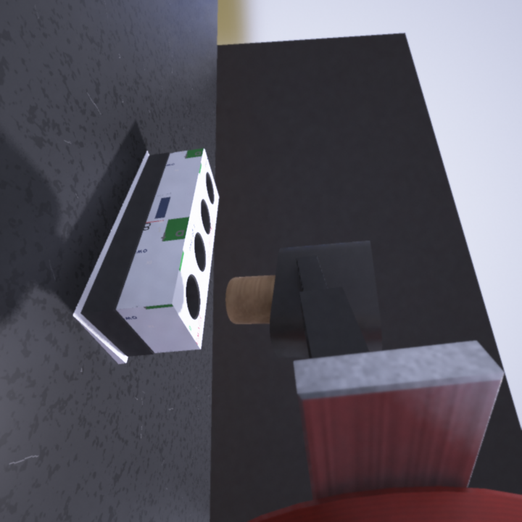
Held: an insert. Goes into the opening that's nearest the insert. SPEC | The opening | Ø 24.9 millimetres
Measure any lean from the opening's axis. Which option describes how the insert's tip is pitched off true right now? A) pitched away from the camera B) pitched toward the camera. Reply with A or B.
A

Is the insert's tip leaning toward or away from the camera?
It's leaning away from the camera.

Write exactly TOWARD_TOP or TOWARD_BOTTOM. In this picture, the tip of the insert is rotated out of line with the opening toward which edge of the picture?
TOWARD_TOP

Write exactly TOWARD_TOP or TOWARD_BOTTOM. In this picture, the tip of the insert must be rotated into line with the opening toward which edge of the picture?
TOWARD_BOTTOM

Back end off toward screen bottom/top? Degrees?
Toward screen bottom, 3°

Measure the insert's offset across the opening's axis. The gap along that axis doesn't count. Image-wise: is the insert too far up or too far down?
Too far down

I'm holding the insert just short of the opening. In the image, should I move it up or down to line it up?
up

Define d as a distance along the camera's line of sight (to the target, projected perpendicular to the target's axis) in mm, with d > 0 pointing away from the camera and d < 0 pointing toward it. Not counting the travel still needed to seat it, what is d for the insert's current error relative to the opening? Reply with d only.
-11.2
